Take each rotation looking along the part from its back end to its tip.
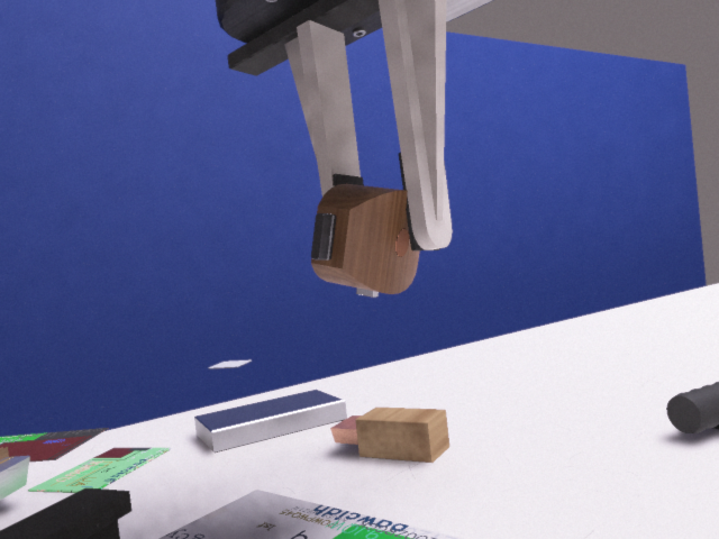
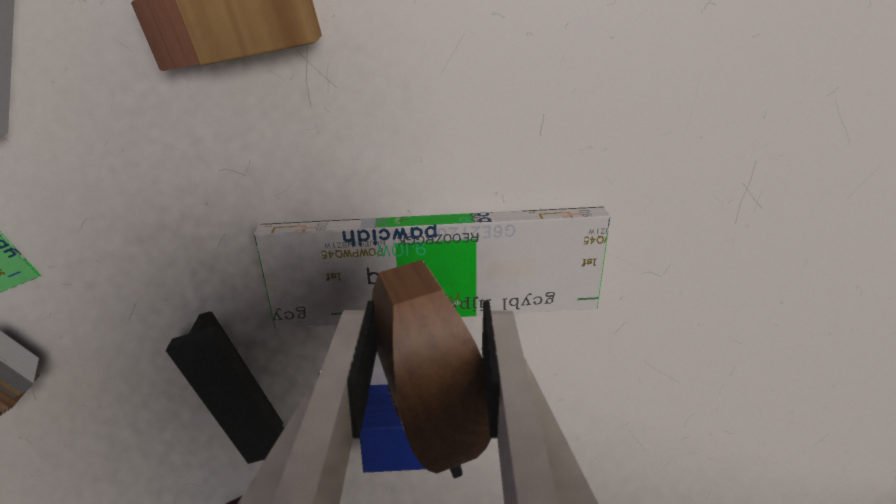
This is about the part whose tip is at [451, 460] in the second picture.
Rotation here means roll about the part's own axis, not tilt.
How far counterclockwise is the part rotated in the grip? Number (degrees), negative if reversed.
18
